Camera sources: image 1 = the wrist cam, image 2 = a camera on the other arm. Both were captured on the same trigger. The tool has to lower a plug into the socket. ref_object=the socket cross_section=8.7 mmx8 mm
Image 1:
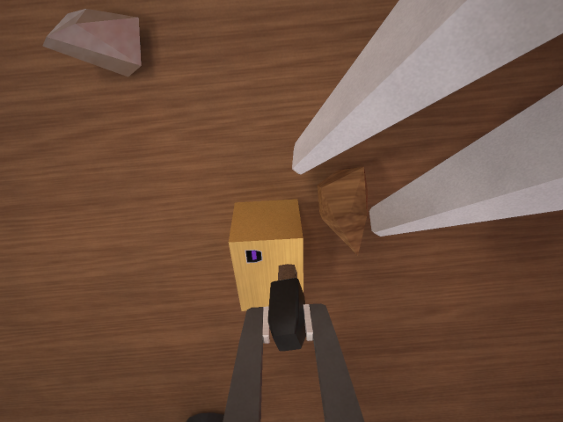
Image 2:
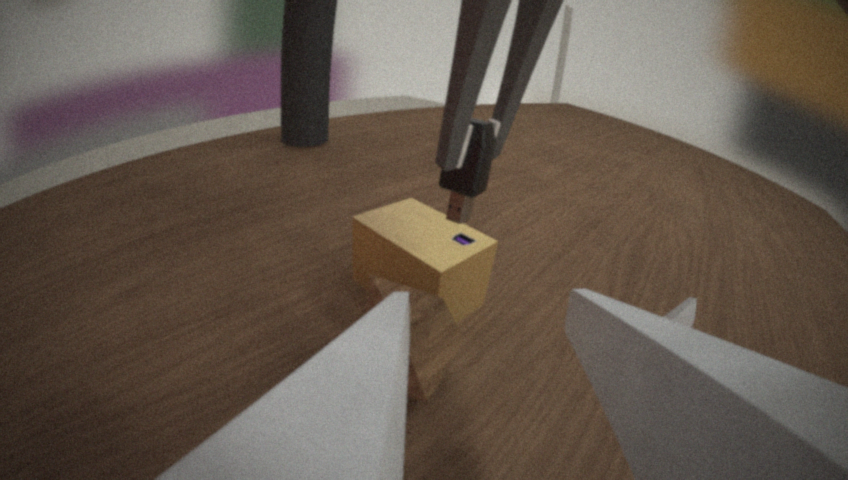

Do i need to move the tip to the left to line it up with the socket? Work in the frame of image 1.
Yes
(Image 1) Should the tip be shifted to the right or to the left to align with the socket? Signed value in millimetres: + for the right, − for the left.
-17
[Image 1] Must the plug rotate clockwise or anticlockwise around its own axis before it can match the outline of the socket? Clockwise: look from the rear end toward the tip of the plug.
Clockwise
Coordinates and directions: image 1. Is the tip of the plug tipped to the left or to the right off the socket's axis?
Right
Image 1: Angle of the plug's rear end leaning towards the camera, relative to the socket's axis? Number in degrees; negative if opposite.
0
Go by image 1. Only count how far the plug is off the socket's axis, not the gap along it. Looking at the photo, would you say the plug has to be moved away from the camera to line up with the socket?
Yes
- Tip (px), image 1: (288, 269)
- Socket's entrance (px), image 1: (254, 256)
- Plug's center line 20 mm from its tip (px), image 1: (287, 304)
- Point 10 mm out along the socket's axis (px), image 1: (253, 270)
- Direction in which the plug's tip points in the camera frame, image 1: [0.03, -0.58, 0.81]
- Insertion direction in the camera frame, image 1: [-0.03, -0.58, 0.81]
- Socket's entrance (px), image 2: (463, 239)
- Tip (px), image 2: (456, 219)
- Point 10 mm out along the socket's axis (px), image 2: (466, 219)
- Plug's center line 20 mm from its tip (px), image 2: (466, 167)
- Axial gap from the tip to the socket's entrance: 18 mm
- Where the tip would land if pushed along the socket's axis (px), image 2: (450, 260)
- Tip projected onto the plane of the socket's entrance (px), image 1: (286, 243)
